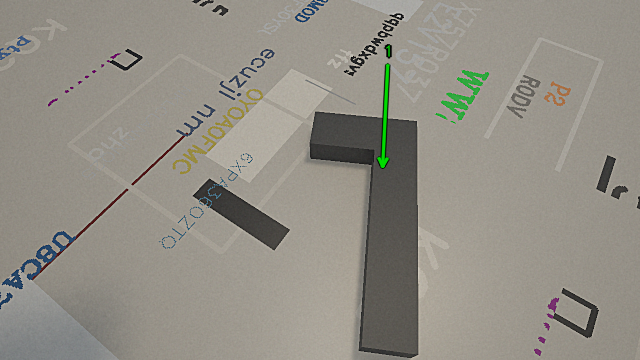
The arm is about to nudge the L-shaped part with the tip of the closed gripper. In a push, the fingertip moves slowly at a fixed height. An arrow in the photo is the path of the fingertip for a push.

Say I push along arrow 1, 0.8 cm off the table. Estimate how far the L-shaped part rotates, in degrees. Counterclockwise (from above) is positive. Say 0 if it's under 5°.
0
